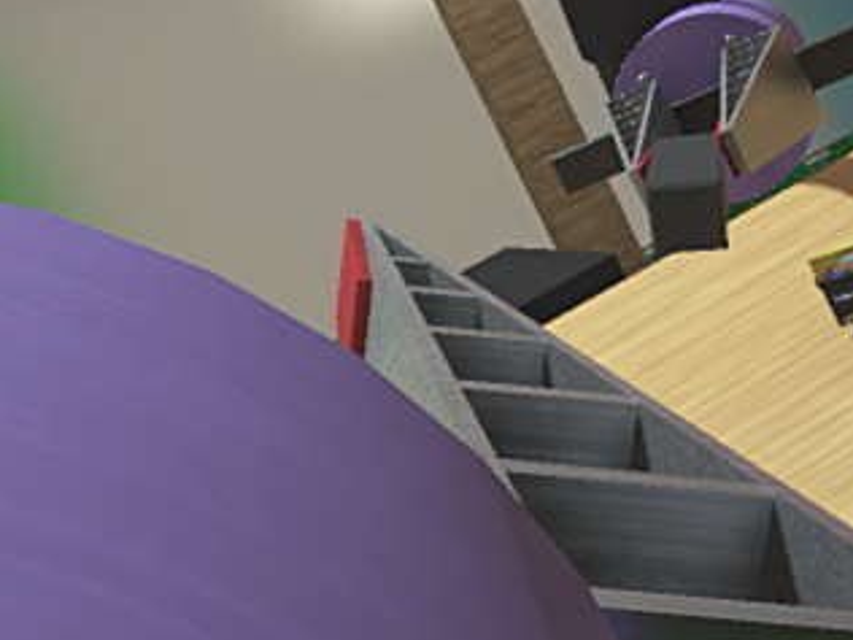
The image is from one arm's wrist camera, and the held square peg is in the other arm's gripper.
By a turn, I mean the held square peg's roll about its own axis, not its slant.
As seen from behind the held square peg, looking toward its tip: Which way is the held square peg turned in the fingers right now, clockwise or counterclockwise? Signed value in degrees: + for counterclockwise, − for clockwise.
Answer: 18
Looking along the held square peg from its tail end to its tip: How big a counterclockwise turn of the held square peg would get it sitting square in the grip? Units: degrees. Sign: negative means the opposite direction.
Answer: -18
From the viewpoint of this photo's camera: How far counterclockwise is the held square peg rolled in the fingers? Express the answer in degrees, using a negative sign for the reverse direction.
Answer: -18
